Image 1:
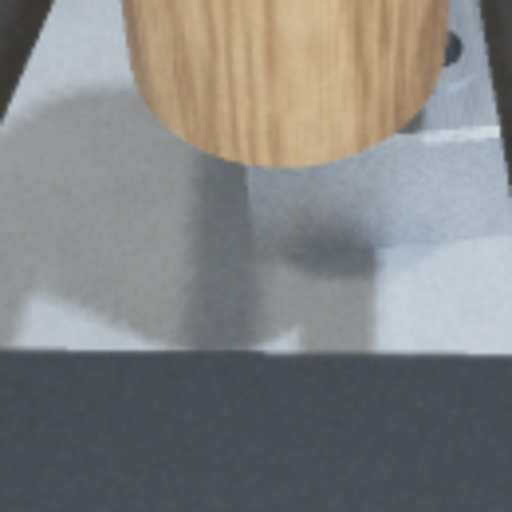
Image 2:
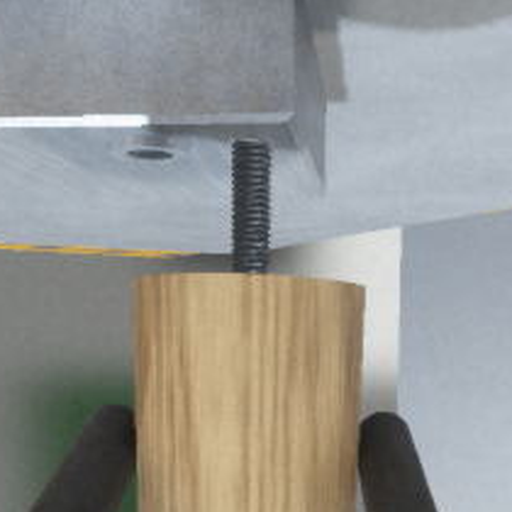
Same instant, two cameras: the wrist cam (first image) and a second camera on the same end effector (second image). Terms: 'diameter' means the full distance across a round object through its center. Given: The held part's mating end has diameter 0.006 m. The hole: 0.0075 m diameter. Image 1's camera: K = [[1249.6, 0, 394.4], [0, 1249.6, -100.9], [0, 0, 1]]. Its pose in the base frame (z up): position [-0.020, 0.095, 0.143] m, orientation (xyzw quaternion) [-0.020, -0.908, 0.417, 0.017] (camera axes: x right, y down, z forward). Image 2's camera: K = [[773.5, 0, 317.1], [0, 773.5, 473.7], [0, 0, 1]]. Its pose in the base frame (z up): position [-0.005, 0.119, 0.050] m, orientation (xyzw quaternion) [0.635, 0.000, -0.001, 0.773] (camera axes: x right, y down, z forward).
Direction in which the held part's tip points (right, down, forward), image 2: [0.02, -0.99, -0.15]
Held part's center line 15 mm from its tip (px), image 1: (289, 64)
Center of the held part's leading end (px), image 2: (252, 142)
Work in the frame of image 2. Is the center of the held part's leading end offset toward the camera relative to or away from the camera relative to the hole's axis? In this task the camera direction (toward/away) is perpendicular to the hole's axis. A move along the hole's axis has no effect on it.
Toward
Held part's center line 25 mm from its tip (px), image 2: (250, 321)
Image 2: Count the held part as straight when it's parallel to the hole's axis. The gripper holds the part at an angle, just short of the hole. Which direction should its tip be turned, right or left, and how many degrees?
Left, 2 degrees
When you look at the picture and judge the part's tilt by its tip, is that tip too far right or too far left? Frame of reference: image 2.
The tip is too far right.
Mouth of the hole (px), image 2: (150, 154)
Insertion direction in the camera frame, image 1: [-0.01, 0.76, 0.65]
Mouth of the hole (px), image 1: (433, 47)
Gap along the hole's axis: 1.7 mm
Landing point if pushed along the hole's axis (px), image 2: (252, 130)
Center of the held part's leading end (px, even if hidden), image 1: (291, 146)
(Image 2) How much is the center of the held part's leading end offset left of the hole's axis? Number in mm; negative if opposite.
-15.4
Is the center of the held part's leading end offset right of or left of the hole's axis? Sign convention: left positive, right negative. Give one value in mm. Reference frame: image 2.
-15.4
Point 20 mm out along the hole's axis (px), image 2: (155, 281)
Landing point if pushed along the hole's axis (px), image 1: (292, 154)
